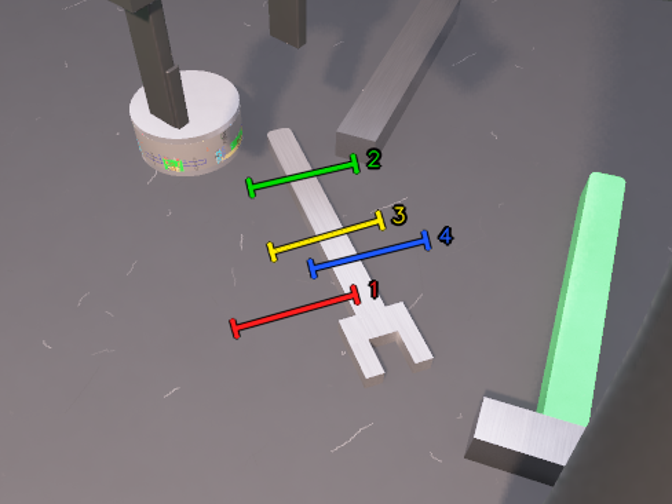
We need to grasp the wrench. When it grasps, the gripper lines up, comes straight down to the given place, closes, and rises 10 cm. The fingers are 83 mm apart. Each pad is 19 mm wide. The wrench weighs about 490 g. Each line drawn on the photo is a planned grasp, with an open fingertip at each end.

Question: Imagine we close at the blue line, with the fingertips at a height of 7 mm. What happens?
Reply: It's held firmly, and lifts cleanly.
